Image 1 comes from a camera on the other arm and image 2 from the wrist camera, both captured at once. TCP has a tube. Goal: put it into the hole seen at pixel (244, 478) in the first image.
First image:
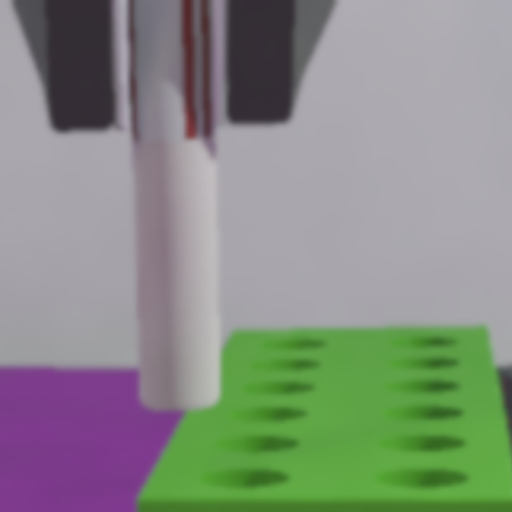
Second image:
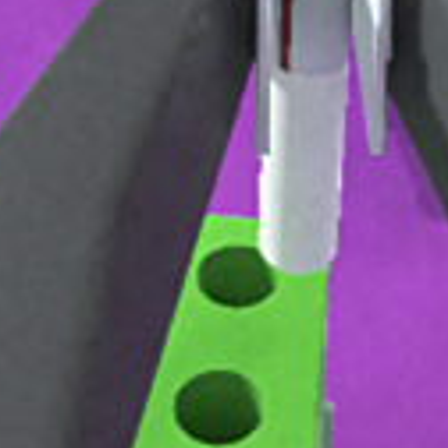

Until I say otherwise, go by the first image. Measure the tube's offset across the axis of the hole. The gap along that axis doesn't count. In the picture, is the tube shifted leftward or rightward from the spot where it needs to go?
It's shifted leftward.

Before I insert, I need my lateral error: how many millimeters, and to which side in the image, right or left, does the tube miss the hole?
8 mm, left

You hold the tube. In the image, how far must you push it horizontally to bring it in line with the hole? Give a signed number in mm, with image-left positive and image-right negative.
-8 mm

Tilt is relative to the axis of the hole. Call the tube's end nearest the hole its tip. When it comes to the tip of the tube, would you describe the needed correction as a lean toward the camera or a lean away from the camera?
Toward

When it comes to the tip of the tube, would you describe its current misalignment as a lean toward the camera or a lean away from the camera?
Away

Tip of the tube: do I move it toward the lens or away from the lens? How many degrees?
Toward the lens, 1.9°

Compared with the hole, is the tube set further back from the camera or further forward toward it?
Further back

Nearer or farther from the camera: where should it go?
nearer

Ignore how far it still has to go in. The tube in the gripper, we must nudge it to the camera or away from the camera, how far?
To the camera, 4 mm.
